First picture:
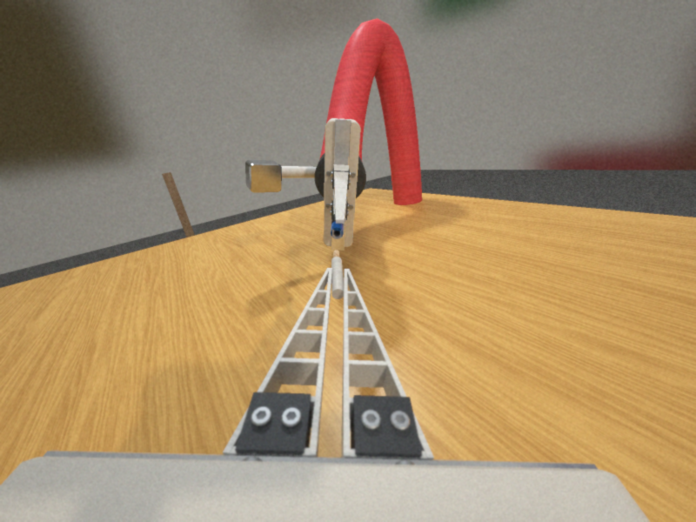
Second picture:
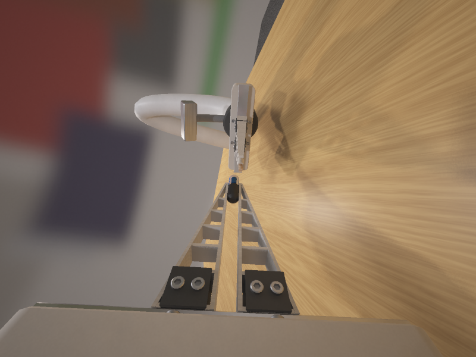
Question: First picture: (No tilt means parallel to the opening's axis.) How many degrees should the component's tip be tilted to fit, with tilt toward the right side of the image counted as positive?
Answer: 2°
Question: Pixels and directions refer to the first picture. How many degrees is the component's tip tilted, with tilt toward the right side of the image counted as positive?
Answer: -2°
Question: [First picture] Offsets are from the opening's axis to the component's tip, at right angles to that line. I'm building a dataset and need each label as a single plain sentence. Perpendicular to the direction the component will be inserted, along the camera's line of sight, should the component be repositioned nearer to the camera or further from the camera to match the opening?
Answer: It should be repositioned nearer to the camera.
